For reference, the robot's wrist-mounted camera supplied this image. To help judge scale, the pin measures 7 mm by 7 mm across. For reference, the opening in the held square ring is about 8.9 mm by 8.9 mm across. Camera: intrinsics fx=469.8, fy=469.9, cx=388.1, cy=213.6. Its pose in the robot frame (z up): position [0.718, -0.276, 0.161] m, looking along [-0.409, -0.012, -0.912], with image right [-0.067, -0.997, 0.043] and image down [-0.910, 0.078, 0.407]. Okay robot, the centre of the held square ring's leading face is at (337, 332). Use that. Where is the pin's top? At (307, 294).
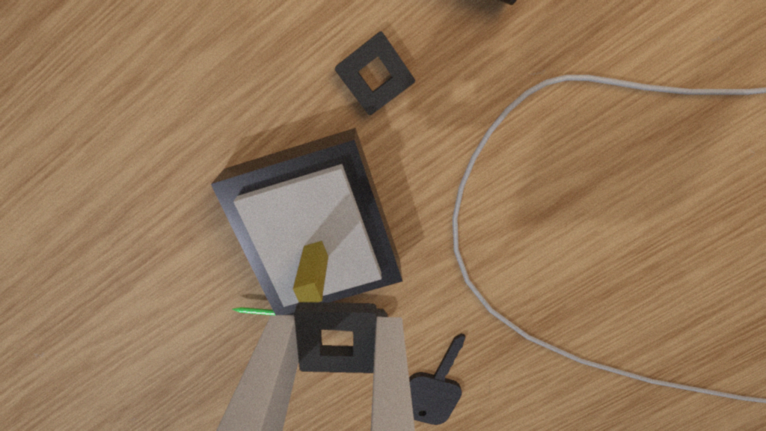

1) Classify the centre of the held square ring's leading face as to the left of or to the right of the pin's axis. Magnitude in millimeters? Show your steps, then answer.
Leading end at (337, 332), pin at (307, 294)
Gap along the axis ≈ 20.0 mm
Pushed straight on, it lands at (341, 291)
Its miss has a component of 33.3 px right
Scale that way ≈ 3.25 px/mm
Offset = 33.3 / 3.25 = 10.2 mm
Answer: 10.2 mm right
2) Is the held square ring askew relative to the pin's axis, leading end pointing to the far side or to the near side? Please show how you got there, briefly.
Leading end at (337, 332)
10 mm back along its center line: (333, 359)
If it were straight, that would be at (335, 358)
The difference has a component of 2.0 px to the far side
At about 3.15 px/mm, that's 2.0 / 3.15 = 0.6 mm
Its tail end leans asin(0.6 / 10) = 3° that way, so its leading end points to the near side
Answer: Near side
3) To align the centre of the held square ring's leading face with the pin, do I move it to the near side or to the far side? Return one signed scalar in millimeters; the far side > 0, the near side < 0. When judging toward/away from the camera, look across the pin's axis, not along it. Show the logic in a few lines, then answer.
Leading end at (337, 332), pin at (307, 294)
Gap along the axis ≈ 20.0 mm
Pushed straight on, it lands at (341, 291)
Its miss has a component of 7.6 px to the near side
Scale that way ≈ 2.73 px/mm
Offset = 7.6 / 2.73 = 2.8 mm
Answer: 2.8
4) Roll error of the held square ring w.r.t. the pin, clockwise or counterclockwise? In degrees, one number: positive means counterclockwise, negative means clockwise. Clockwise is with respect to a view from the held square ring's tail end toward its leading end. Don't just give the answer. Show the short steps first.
Across its leading end, its midline runs from (299, 331) to (376, 333)
Matched to the pin, that would run from (302, 340) to (374, 324)
So it's rolled about 18° clockwise
Answer: -18
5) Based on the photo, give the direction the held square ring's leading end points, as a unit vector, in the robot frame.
[0.05, -0.06, -1.00]
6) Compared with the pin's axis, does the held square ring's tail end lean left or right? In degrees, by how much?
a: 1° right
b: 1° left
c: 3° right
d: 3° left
d
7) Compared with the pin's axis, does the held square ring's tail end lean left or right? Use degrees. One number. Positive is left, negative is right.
3
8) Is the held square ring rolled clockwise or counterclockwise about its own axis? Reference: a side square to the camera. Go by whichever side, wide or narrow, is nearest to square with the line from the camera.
Counterclockwise
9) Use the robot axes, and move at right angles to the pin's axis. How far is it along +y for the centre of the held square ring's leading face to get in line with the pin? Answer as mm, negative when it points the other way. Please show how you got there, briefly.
Move right ≈ -10.2 mm, along [-0.24, -0.97, 0.00]
Move to the far side ≈ 2.8 mm, along [-0.97, 0.24, 0.00]
y: -10.2 × -0.97 + 2.8 × 0.24 = 10.6 mm
Answer: 10.6
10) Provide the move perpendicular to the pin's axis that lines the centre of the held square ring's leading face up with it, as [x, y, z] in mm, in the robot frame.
[-0.2, 10.6, 0.0]
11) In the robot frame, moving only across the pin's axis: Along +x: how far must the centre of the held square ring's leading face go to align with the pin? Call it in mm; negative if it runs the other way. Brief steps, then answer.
Move right ≈ -10.2 mm, along [-0.24, -0.97, 0.00]
Move to the far side ≈ 2.8 mm, along [-0.97, 0.24, 0.00]
x: -10.2 × -0.24 + 2.8 × -0.97 = -0.3 mm
Answer: -0.3
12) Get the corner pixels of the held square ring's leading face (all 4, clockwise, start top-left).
(296, 300), (376, 302), (376, 362), (302, 360)
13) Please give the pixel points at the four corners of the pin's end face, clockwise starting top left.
(292, 288), (314, 282), (322, 300), (300, 306)
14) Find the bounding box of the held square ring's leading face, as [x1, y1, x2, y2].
[296, 300, 376, 362]
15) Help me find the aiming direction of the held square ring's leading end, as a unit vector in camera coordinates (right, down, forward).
[0.01, -0.46, 0.89]
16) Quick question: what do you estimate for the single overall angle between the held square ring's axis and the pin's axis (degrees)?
5
